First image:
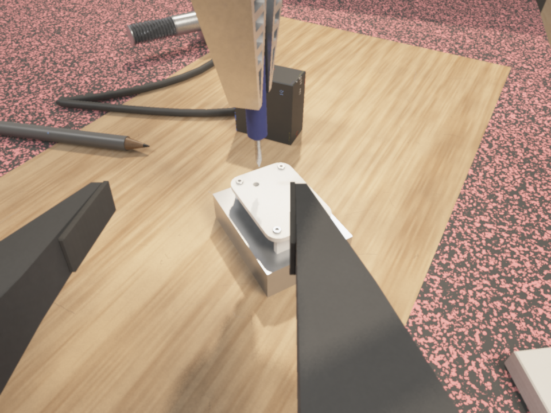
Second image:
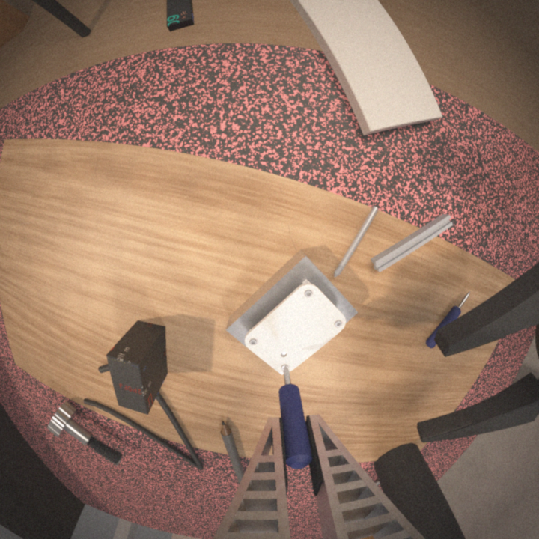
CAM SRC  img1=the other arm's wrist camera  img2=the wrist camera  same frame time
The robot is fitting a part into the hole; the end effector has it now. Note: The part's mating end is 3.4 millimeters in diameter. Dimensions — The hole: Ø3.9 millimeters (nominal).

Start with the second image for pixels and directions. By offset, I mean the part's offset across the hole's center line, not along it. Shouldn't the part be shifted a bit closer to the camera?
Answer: No

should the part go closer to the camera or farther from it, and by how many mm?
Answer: farther from the camera, 2.0 mm

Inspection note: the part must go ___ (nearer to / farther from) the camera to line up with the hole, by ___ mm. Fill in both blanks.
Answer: Farther from, 2.0 mm
